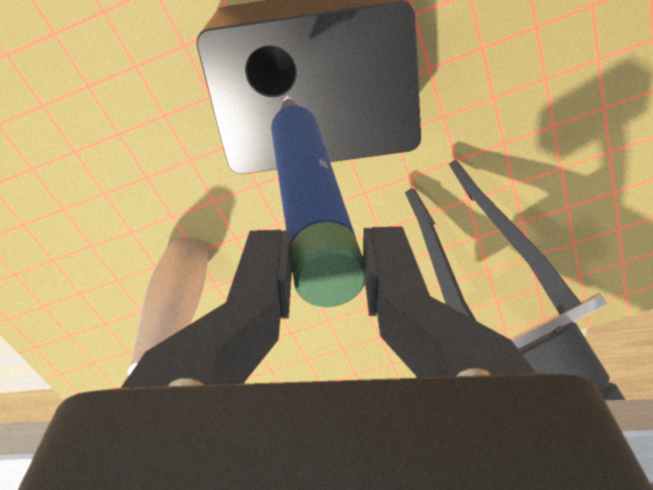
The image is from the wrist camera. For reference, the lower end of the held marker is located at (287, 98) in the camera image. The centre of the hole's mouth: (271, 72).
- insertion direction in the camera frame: [-0.04, -0.55, 0.83]
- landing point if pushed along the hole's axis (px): (290, 72)
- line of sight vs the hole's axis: 17°

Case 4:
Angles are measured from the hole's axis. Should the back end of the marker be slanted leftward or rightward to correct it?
It should be slanted leftward.

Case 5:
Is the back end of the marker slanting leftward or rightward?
It slants rightward.
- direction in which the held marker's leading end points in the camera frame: [-0.16, -0.54, 0.83]
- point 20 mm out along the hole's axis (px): (267, 85)

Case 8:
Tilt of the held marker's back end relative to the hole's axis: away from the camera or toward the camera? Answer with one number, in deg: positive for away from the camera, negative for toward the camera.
-2
